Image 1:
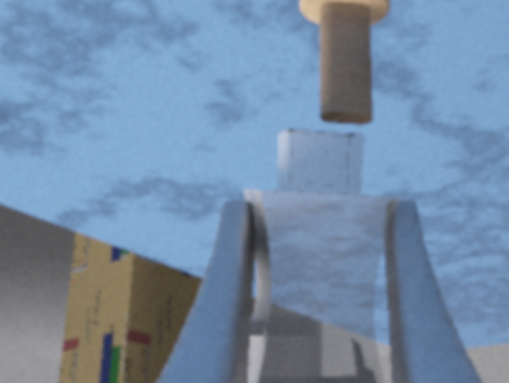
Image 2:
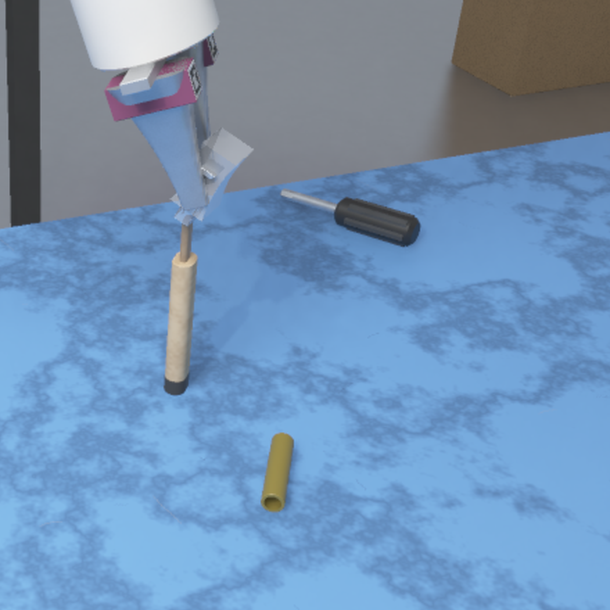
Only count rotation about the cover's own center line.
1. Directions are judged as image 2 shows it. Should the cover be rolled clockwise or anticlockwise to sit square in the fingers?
anticlockwise
